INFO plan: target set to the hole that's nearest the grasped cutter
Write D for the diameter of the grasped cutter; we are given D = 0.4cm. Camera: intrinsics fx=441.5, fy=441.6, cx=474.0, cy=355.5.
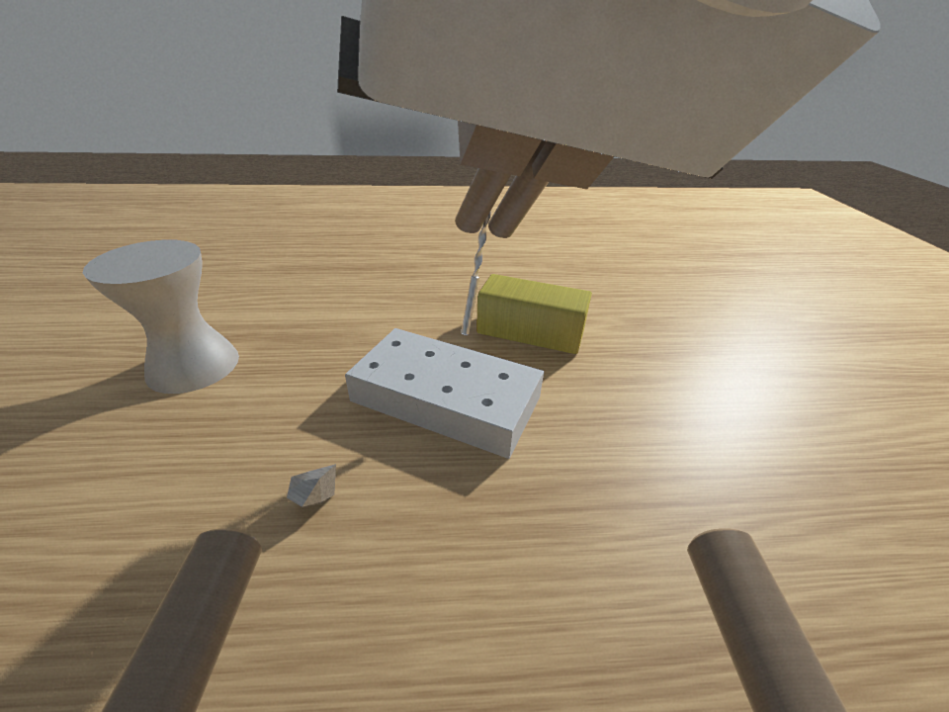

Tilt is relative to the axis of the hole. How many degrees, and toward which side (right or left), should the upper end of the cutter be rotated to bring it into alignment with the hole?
9° to the left
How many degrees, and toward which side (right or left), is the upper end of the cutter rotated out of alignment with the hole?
9° to the right
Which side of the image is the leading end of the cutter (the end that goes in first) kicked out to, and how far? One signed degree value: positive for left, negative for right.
9°
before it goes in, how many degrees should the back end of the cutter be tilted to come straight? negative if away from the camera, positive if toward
+20°
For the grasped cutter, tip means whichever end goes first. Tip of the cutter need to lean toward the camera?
No
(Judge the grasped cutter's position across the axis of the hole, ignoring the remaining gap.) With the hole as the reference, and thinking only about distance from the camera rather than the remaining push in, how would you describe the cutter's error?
Closer to the camera than the target
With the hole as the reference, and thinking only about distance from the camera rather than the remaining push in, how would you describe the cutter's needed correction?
Further from the camera
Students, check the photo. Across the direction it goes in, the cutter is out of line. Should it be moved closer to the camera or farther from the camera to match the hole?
Farther
